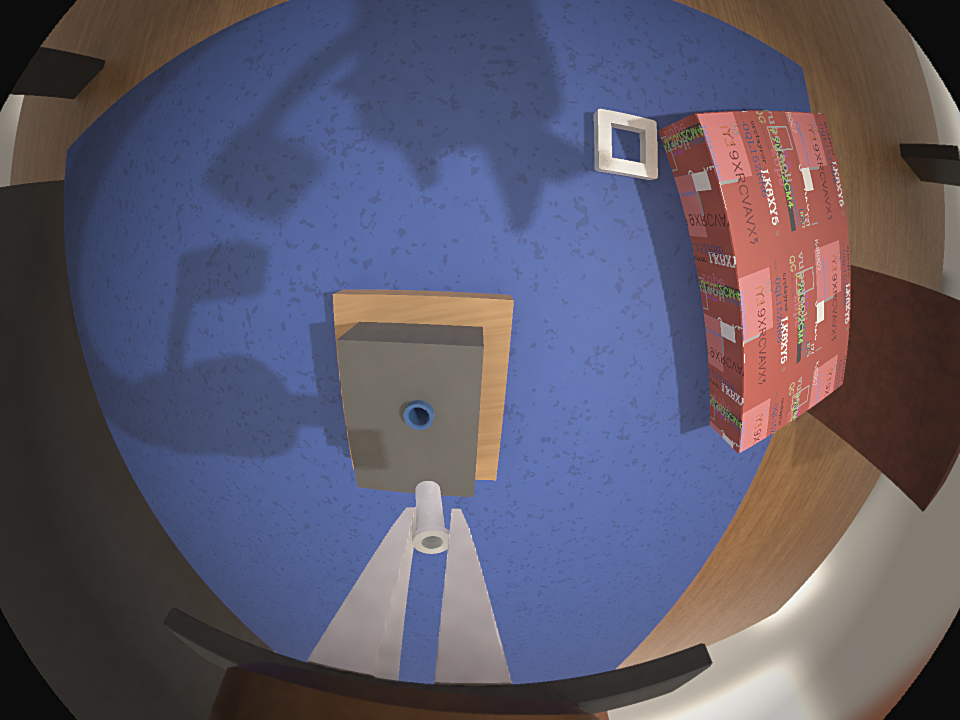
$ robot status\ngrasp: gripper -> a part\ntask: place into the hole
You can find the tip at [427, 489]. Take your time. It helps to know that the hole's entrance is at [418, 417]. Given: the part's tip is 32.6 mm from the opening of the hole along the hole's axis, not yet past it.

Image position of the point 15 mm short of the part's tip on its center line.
[430, 523]
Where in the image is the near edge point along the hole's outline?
[420, 408]
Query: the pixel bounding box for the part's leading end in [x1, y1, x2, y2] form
[415, 480, 440, 498]
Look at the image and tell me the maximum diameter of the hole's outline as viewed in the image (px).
21 px
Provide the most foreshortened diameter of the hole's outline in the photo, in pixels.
18 px
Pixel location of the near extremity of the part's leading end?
[430, 480]
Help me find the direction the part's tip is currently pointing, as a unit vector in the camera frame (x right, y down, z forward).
[-0.17, -0.36, 0.92]
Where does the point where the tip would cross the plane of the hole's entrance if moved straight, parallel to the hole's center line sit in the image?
[437, 435]
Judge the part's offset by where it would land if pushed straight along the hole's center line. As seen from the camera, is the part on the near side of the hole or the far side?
far
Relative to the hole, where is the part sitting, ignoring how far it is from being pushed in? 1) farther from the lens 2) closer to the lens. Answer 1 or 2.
1
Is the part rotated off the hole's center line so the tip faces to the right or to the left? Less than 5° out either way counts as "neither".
left
